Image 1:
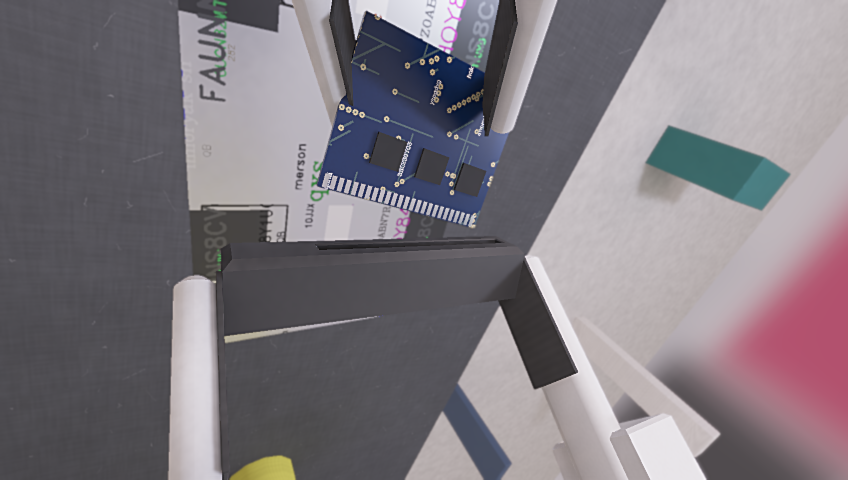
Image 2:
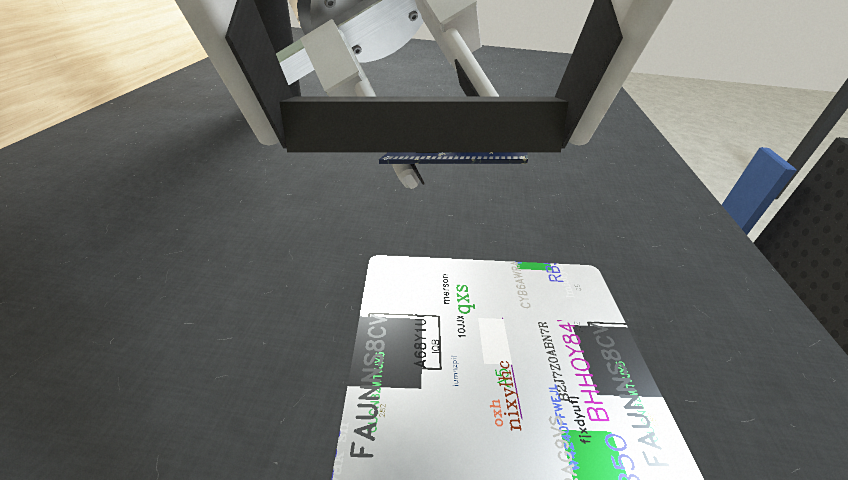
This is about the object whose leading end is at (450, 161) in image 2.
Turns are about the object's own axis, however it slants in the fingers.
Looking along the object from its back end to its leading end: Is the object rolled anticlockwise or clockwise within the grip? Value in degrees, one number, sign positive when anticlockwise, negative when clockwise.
26
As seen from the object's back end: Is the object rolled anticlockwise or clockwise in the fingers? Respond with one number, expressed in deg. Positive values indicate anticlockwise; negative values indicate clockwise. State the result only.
26
